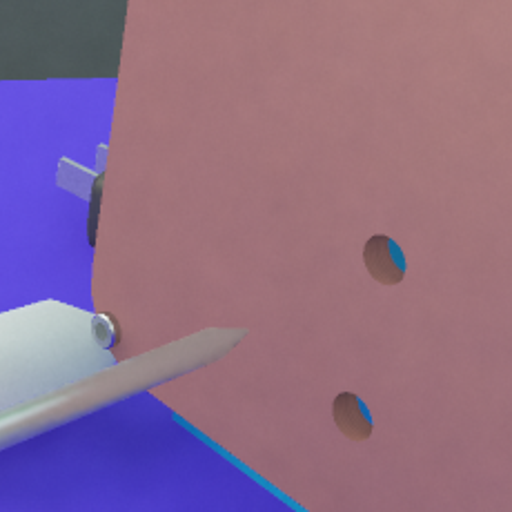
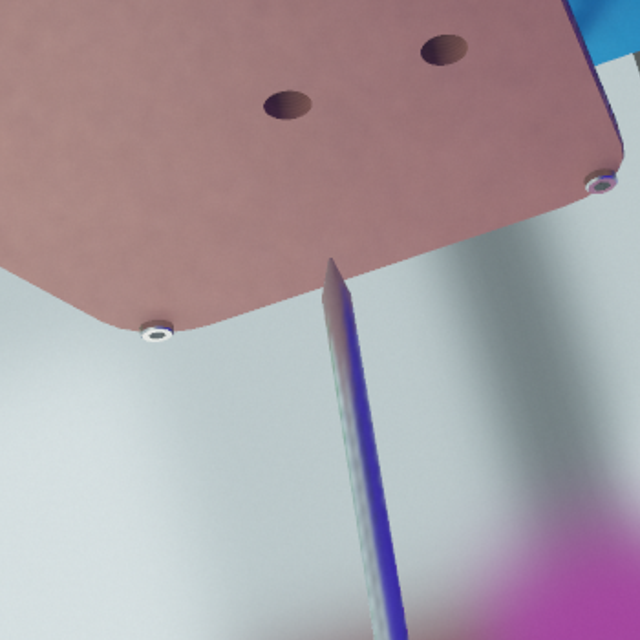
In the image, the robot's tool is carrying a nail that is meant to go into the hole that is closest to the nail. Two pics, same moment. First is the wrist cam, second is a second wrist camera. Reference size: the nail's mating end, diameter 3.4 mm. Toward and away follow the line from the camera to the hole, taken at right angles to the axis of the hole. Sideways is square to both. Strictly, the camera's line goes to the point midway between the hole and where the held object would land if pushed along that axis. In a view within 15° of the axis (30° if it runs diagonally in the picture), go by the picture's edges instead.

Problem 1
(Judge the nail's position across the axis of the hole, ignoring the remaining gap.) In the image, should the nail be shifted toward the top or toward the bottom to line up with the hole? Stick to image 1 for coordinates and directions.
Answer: Toward the top

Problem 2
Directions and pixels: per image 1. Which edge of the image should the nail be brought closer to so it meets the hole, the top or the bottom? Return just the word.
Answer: top

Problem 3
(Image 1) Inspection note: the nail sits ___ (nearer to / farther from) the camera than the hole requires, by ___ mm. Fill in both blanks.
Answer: Farther from, 1.6 mm

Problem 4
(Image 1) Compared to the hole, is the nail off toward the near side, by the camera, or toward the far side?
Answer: Toward the far side, 1.6 mm.
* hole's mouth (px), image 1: (384, 260)
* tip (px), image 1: (247, 330)
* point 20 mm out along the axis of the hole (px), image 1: (270, 304)
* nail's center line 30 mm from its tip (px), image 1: (25, 419)
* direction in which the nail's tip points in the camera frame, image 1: [0.76, -0.10, 0.64]
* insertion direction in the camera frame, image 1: [0.76, -0.10, 0.64]
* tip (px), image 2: (330, 258)
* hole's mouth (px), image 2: (288, 105)
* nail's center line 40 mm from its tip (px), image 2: (384, 598)
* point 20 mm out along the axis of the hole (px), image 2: (308, 242)
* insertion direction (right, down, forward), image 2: [-0.24, -0.88, 0.41]
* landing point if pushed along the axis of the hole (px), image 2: (304, 99)
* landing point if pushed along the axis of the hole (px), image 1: (380, 277)
